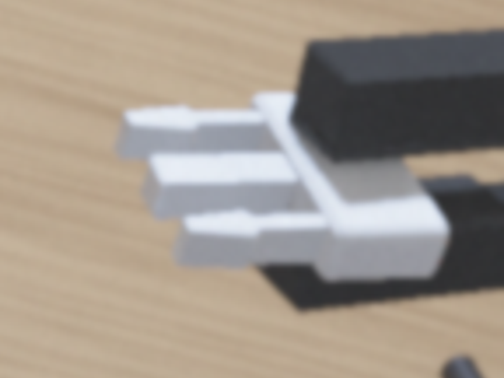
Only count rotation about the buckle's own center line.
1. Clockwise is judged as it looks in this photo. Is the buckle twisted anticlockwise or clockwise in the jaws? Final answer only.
clockwise
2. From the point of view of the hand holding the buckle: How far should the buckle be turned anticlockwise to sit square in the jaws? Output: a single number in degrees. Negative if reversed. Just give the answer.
-9
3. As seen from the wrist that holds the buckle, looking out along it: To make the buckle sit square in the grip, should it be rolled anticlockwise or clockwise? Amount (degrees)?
clockwise, 9°
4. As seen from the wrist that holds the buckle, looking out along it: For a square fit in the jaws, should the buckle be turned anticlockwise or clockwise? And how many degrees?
clockwise, 9°
